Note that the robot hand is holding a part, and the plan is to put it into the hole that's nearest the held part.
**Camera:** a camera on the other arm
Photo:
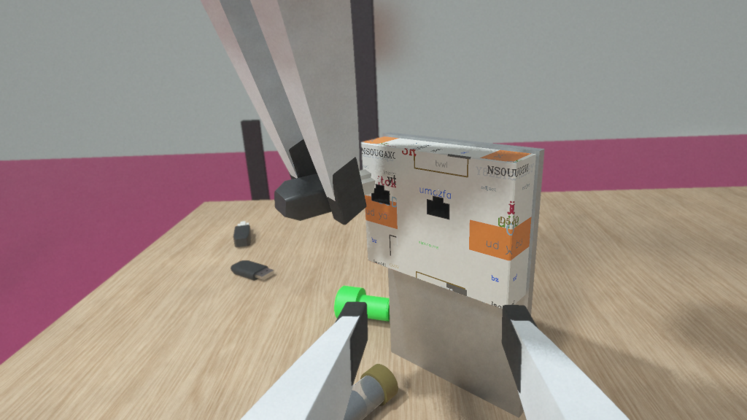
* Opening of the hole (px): [380, 196]
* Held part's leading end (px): [367, 181]
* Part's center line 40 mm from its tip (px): [294, 200]
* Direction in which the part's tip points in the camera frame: [0.78, -0.24, 0.58]
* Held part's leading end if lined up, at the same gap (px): [369, 200]

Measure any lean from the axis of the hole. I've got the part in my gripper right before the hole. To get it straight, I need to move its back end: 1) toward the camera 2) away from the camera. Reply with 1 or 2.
1

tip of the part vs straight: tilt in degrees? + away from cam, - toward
-8°

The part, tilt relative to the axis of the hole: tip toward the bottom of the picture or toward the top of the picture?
Down

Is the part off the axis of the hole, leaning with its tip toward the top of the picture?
No

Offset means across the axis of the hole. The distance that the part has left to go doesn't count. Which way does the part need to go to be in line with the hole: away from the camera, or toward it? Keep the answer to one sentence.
It needs to go away from the camera.

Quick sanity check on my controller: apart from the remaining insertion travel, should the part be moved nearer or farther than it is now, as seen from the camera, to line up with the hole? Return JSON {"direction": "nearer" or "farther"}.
{"direction": "farther"}

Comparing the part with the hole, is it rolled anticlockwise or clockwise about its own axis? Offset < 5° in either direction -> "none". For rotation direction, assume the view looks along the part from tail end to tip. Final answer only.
Clockwise

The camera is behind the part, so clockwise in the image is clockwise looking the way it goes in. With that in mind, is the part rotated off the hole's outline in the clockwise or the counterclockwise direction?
It's rotated off in the clockwise direction.
